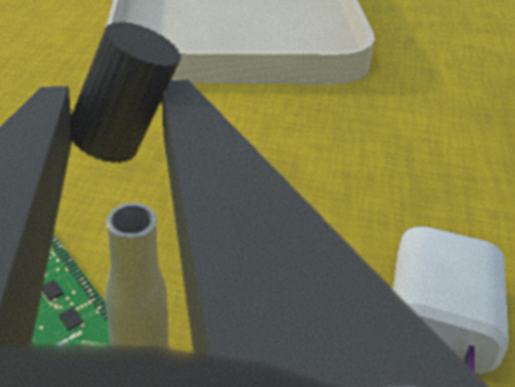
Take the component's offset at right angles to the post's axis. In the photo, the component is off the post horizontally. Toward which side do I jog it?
The right side
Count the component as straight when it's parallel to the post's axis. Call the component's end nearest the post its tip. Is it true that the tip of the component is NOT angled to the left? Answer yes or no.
no
